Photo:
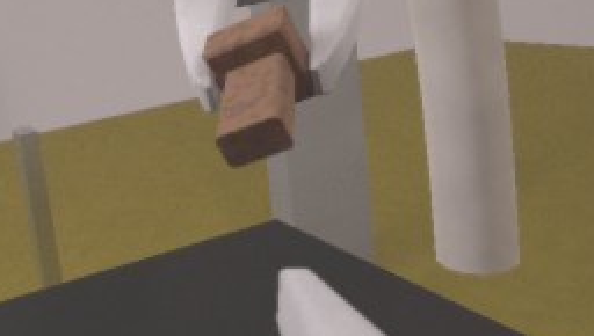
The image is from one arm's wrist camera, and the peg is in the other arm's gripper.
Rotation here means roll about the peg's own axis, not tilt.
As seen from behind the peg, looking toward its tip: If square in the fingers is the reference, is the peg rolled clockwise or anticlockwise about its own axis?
clockwise

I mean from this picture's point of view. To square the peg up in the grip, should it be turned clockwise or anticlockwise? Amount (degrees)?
clockwise, 13 degrees
